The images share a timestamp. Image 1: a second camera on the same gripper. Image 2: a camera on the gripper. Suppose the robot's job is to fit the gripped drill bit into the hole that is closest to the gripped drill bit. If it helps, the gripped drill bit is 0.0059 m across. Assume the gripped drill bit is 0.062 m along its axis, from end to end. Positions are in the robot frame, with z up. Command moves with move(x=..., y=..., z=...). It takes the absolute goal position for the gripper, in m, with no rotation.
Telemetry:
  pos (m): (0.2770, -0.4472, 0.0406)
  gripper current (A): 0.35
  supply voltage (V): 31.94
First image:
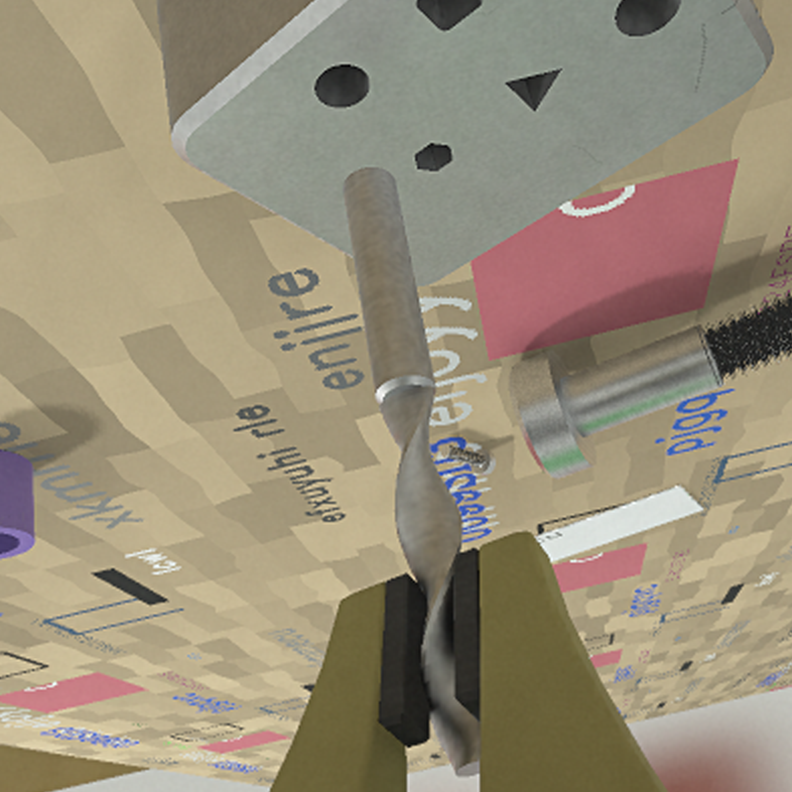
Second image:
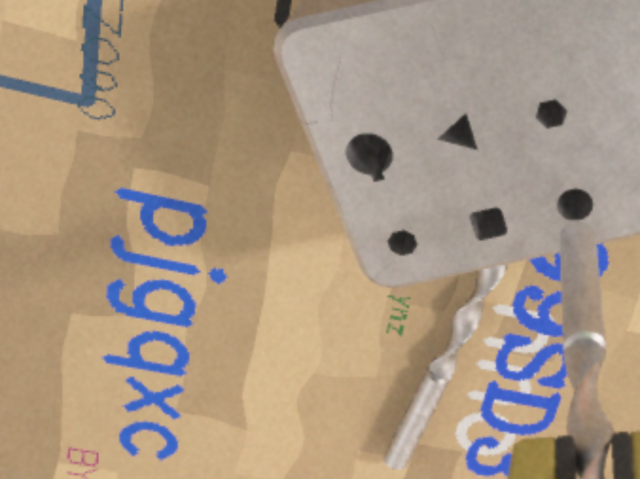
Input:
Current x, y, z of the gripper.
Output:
(0.2770, -0.4472, 0.0406)
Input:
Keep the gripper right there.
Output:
move(x=0.2770, y=-0.4472, z=0.0406)
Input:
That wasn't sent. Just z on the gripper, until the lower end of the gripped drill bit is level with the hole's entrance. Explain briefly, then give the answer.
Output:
Now at (0.2770, -0.4472, 0.0406)
Move by (0.0000, 0.0000, -0.0132)
x: 0.2770 + 0.0000 = 0.2770
y: -0.4472 + 0.0000 = -0.4472
z: 0.0406 - 0.0132 = 0.0274
Answer: move(x=0.2770, y=-0.4472, z=0.0274)
